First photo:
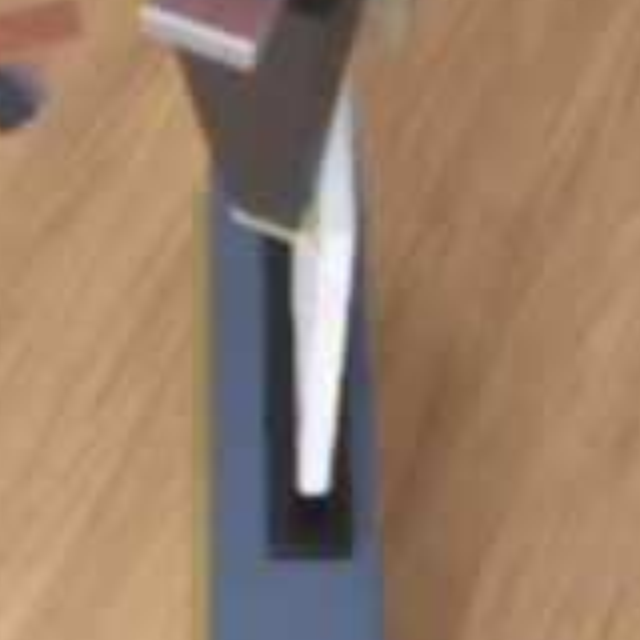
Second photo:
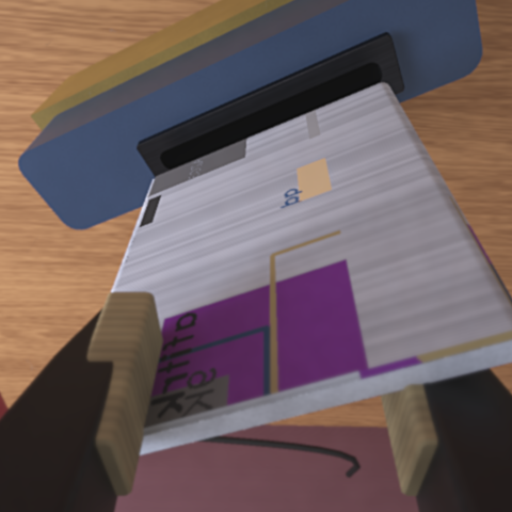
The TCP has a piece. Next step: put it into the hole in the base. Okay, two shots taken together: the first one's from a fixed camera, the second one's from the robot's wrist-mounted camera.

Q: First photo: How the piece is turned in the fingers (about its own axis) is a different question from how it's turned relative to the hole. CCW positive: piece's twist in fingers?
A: +24°
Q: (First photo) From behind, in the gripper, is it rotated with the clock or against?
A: against
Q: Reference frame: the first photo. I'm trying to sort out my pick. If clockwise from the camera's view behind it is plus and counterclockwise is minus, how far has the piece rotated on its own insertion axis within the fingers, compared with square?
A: -24°
